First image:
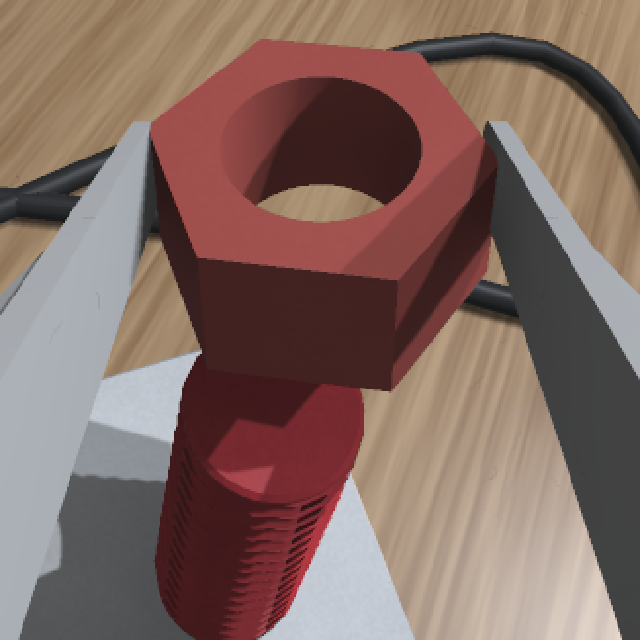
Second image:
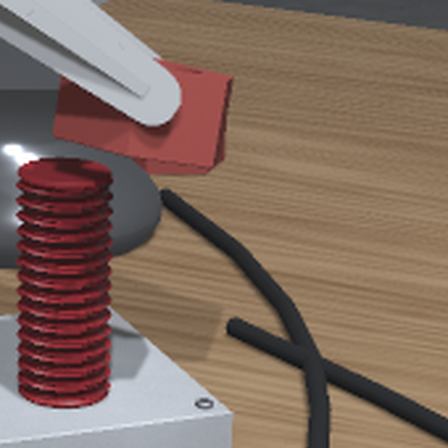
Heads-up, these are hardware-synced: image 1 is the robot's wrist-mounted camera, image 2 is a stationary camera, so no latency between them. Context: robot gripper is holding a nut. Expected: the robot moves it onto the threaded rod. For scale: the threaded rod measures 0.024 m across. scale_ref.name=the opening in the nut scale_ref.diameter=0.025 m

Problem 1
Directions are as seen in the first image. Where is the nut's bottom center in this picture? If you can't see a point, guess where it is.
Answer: (320, 254)
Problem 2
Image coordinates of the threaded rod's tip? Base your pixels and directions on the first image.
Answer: (275, 403)
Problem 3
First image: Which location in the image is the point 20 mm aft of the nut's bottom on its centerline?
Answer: (320, 146)
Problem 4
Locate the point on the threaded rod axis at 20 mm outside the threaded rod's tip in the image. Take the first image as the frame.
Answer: (299, 324)
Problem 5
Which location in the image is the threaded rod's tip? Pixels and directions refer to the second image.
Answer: (65, 169)
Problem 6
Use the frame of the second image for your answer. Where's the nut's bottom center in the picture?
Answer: (137, 149)
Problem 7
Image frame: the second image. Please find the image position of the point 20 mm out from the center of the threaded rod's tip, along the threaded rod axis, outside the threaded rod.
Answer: (65, 87)
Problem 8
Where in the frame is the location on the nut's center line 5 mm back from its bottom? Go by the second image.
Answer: (140, 128)
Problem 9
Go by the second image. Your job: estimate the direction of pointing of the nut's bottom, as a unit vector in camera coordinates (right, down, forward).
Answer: [-0.19, 0.93, 0.30]
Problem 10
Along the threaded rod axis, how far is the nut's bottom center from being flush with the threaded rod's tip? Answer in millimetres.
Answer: 7.0 mm
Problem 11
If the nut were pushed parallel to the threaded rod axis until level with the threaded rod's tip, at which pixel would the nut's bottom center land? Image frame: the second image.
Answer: (137, 177)
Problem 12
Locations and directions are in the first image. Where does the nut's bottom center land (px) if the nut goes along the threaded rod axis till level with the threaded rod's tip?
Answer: (312, 281)
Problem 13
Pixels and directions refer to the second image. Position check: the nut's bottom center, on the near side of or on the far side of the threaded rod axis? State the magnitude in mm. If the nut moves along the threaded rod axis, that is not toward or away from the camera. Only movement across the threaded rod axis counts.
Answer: Near side, 4.5 mm
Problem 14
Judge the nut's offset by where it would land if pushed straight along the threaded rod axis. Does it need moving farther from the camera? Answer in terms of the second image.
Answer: Yes.
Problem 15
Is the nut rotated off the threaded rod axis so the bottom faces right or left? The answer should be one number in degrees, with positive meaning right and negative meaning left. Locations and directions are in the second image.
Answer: -8.1
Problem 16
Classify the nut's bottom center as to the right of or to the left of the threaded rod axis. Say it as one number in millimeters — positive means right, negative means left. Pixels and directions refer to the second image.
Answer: 17.4
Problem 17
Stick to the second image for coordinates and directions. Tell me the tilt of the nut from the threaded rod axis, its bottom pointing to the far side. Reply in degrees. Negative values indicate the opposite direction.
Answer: -9.3
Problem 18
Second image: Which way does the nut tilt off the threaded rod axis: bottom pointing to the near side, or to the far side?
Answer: Near side
